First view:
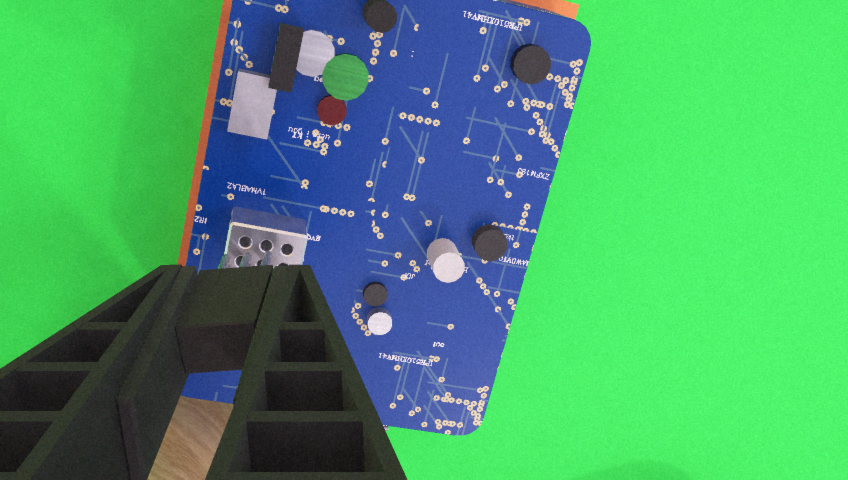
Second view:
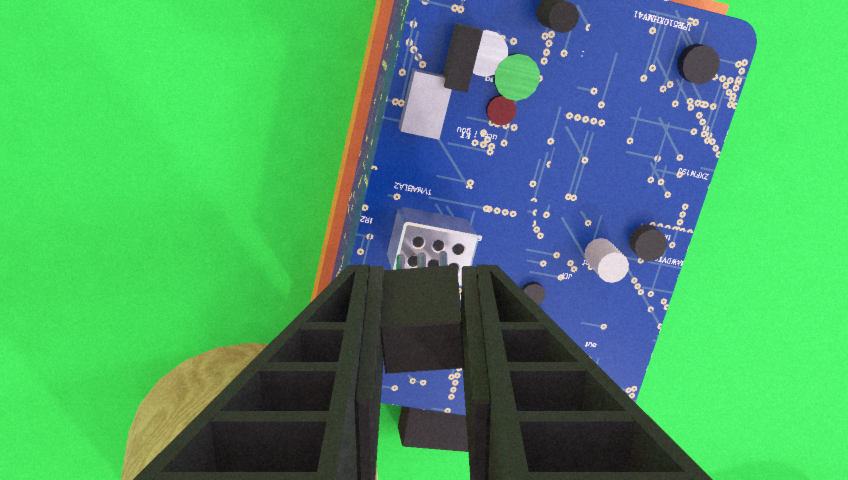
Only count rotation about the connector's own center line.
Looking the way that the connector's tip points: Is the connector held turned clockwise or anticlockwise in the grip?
anticlockwise

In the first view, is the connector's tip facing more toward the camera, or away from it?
away

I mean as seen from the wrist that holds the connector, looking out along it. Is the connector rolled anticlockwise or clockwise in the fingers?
anticlockwise
